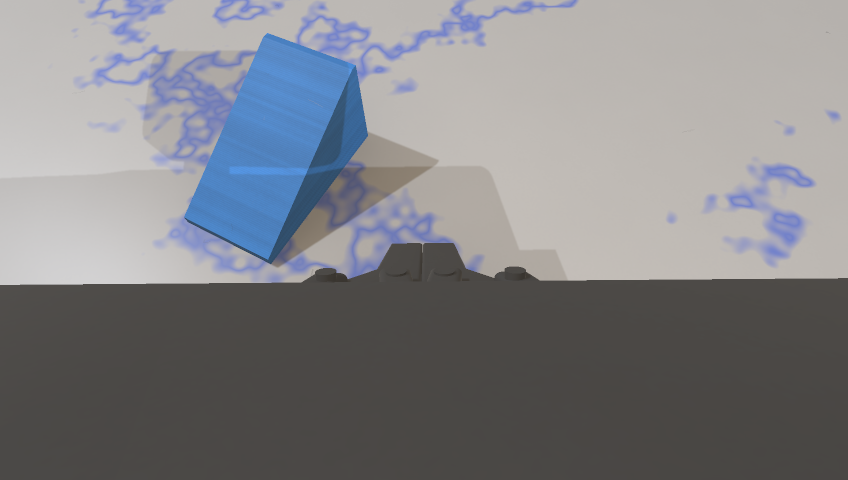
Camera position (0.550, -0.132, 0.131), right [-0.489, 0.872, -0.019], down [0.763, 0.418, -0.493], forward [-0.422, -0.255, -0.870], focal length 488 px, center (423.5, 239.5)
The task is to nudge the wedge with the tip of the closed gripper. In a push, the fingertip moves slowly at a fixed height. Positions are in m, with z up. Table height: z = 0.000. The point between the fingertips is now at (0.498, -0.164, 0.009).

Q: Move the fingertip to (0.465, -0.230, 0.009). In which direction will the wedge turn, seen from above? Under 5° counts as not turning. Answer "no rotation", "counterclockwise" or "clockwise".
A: counterclockwise

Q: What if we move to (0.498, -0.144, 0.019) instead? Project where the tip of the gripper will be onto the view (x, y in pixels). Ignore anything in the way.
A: (492, 281)
